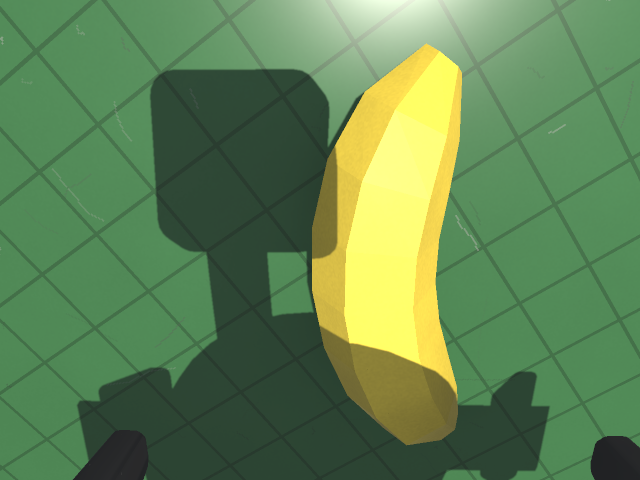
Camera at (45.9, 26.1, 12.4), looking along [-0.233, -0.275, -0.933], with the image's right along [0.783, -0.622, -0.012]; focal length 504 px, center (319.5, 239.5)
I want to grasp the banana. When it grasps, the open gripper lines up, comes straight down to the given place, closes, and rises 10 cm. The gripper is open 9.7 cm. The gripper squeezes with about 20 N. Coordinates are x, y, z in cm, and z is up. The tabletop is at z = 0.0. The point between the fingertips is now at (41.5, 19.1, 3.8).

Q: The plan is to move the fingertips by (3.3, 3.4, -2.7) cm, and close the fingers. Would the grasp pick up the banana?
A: Yes.

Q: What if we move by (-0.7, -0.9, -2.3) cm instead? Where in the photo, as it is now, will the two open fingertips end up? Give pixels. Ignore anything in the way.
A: (182, 416) and (543, 420)
